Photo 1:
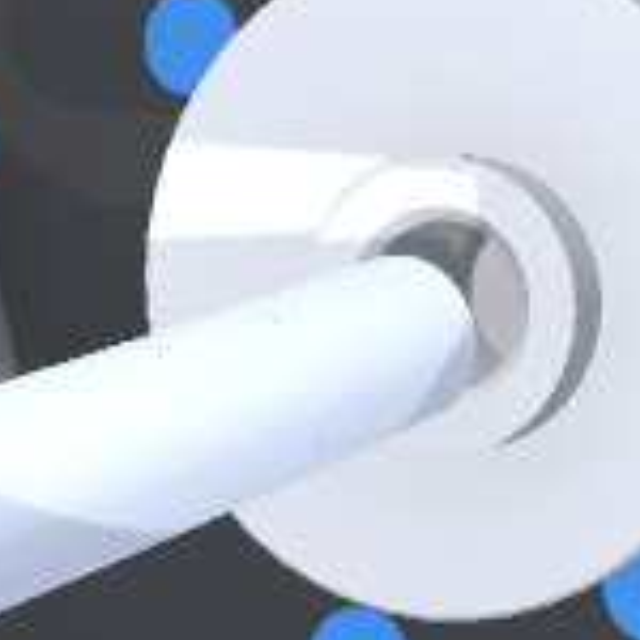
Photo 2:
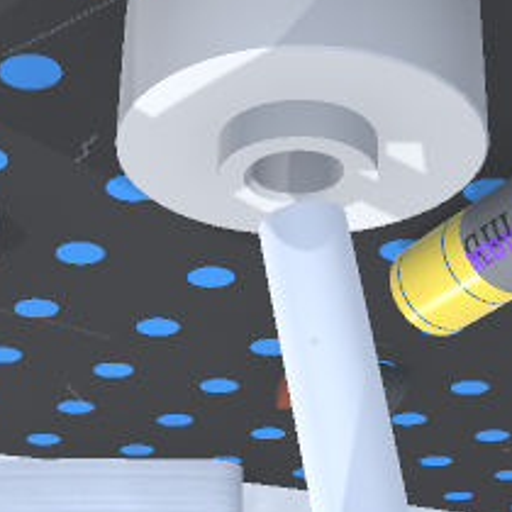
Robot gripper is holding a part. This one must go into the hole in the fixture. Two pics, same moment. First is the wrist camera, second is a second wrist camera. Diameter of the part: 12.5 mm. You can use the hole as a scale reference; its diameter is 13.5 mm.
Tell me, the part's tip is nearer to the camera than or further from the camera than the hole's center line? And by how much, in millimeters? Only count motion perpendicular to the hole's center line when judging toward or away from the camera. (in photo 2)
Nearer, 2 mm
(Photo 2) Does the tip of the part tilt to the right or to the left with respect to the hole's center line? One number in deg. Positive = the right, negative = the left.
-10
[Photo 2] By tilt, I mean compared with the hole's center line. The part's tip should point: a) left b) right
b
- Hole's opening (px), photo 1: (436,307)
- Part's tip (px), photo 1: (403,338)
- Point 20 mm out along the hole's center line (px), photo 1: (328,324)
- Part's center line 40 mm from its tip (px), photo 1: (76,467)
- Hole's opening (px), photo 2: (297,177)
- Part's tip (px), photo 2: (302,222)
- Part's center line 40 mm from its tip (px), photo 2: (355,482)
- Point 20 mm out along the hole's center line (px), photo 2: (297,298)
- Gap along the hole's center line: 9 mm
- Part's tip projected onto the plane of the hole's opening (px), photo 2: (302,171)
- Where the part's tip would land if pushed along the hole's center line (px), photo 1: (446,330)
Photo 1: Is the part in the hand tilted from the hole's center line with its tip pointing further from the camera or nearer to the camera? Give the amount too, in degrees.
Nearer, 8°
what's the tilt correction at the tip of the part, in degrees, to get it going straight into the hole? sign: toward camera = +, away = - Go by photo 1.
-8°
